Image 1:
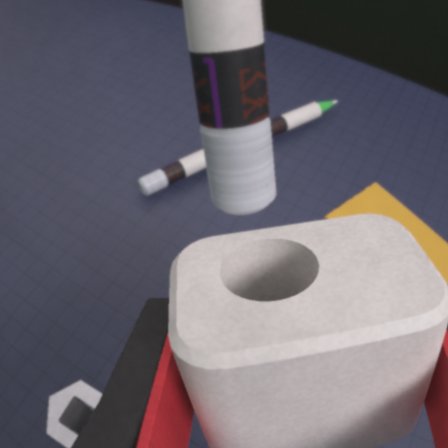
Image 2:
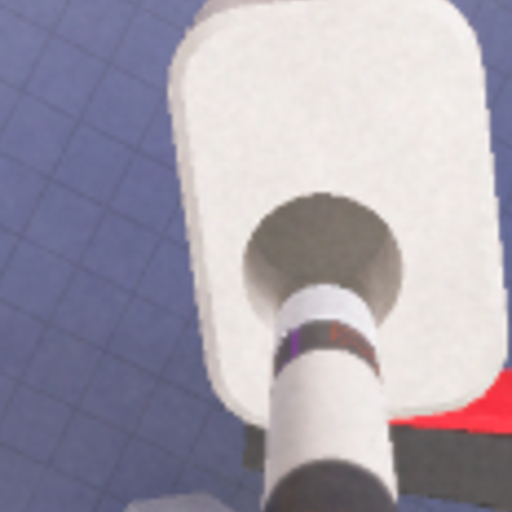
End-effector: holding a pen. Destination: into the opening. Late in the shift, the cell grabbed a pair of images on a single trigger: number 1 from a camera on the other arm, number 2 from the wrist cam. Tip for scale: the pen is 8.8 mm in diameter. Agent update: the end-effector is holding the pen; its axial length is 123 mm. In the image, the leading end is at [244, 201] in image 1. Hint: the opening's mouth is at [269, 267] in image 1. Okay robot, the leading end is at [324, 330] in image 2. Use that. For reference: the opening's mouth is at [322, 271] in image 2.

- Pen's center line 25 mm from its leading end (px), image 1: [223, 15]
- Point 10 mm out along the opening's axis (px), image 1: [264, 211]
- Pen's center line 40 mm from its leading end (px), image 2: [329, 487]
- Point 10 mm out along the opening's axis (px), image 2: [323, 297]
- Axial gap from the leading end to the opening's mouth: 12 mm
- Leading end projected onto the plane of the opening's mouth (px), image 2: [322, 297]
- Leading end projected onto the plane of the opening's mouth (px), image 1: [252, 268]
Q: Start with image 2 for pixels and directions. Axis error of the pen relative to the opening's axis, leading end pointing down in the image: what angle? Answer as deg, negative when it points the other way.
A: 0
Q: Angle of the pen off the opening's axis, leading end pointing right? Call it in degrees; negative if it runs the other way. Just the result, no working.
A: 0
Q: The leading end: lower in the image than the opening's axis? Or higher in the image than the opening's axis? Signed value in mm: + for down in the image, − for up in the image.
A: +3
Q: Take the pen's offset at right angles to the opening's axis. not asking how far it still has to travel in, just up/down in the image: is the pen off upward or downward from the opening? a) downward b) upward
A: a
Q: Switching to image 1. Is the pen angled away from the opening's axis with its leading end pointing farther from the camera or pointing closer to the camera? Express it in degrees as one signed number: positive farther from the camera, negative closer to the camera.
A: 0
